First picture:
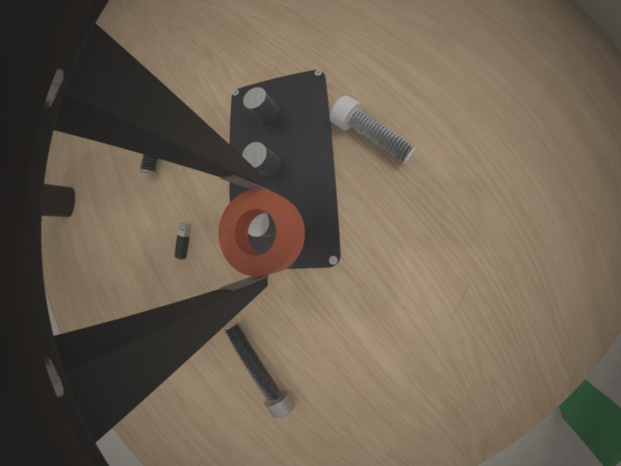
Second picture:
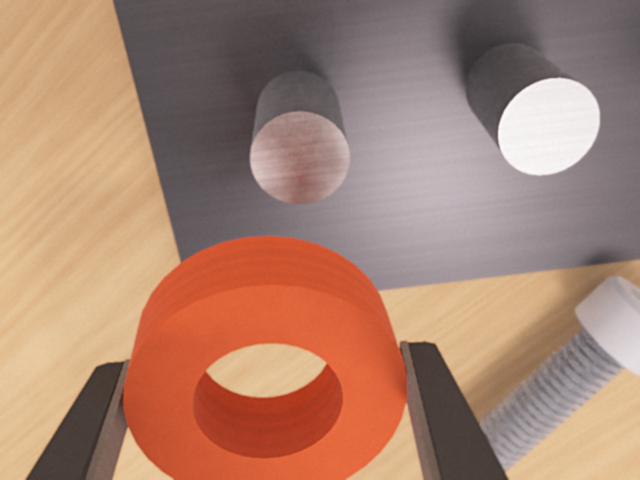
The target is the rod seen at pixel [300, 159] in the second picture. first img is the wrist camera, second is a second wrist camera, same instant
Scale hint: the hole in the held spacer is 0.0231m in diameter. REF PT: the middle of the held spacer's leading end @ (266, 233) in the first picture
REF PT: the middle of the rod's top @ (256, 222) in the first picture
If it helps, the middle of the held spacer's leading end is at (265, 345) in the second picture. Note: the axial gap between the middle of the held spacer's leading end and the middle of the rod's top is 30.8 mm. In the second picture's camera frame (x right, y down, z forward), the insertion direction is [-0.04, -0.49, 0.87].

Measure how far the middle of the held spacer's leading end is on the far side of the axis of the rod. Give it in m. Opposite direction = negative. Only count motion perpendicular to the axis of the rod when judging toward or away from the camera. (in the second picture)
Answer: 0.0220
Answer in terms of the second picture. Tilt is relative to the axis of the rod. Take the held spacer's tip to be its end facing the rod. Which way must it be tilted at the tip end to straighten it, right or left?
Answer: right
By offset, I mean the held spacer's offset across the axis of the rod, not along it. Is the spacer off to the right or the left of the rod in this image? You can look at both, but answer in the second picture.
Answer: The left
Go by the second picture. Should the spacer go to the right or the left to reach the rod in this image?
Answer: The right
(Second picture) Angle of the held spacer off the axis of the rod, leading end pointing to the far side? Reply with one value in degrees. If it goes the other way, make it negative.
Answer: 0
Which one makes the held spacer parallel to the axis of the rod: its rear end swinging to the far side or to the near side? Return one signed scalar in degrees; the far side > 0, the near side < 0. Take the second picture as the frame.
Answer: 0
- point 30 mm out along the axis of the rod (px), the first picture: (233, 220)
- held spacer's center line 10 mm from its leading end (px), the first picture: (258, 232)
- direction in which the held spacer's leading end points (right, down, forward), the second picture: [-0.10, -0.48, 0.87]
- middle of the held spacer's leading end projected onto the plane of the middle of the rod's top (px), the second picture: (270, 255)
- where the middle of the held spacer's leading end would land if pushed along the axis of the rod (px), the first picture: (285, 233)
